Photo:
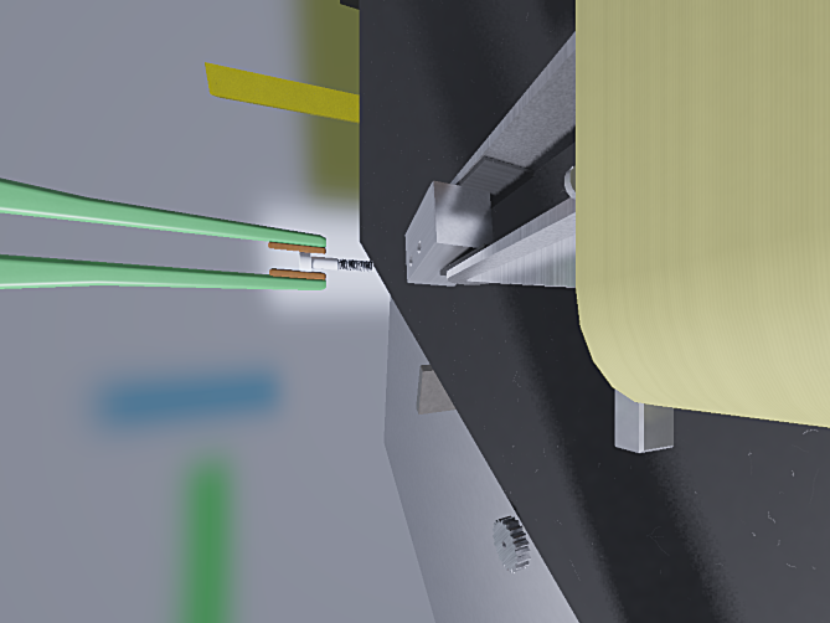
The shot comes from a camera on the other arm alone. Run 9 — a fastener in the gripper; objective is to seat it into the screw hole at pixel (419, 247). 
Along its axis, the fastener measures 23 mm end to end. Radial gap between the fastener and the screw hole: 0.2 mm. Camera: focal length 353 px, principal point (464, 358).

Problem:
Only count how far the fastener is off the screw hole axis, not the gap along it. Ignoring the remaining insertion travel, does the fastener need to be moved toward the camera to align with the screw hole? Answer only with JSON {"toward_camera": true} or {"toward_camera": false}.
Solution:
{"toward_camera": true}
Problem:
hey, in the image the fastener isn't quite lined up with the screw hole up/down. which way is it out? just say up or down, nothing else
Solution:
down
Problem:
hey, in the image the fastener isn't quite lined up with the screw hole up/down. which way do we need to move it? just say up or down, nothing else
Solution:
up
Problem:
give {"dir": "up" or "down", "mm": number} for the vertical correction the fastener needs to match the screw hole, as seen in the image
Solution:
{"dir": "up", "mm": 8.1}
